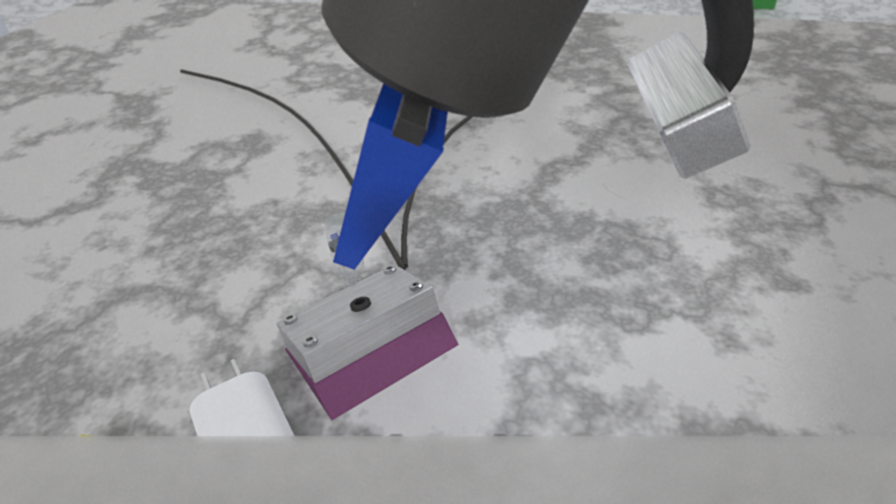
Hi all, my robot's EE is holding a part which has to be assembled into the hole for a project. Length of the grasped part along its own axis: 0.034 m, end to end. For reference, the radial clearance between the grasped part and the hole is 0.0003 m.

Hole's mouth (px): (359, 301)
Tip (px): (352, 283)
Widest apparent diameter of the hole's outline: 11 px
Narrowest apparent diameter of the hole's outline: 5 px
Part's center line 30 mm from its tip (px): (341, 228)
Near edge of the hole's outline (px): (360, 304)
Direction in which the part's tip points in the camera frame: [0.03, 0.77, 0.64]
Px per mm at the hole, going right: 2.3
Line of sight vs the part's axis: 48 degrees
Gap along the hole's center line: 10.2 mm
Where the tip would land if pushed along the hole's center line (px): (358, 303)
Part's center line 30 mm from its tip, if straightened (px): (330, 221)
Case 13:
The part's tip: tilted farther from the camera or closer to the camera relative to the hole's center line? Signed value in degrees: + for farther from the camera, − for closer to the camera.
16
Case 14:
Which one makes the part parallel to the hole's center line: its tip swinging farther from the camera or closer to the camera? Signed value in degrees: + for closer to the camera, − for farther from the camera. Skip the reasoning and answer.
16
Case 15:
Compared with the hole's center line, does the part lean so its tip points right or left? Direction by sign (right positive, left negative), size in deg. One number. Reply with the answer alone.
-6
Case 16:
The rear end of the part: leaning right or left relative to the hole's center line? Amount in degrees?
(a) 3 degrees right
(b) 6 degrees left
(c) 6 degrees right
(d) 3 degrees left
c
